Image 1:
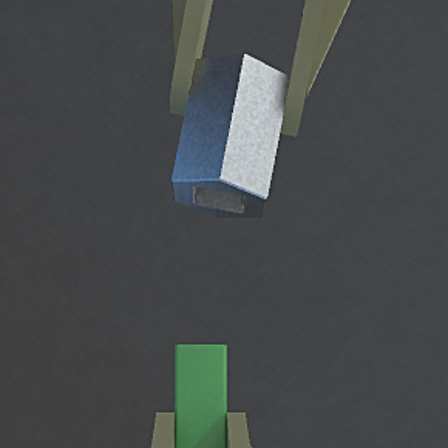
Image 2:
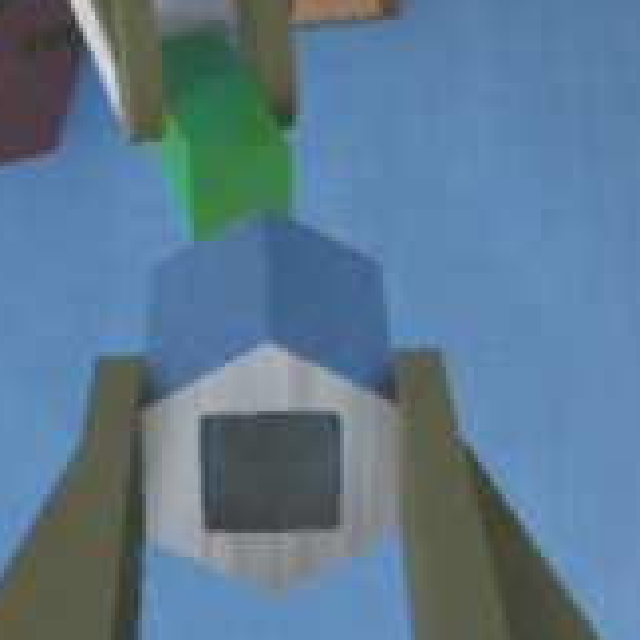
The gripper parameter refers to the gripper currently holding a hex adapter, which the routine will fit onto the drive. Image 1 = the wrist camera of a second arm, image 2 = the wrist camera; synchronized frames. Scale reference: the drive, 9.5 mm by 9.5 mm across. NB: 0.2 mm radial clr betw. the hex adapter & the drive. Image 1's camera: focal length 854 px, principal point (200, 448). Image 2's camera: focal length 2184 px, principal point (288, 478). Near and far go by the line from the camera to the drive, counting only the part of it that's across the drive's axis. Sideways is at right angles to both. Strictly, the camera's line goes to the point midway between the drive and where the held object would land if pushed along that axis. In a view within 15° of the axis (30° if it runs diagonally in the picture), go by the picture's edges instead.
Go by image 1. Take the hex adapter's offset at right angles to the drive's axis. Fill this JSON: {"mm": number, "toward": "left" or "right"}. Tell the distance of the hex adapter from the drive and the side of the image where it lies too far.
{"mm": 3.4, "toward": "right"}
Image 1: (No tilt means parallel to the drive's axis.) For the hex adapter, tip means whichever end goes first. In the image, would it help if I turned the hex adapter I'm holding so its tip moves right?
Yes
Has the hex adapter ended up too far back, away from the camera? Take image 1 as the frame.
No
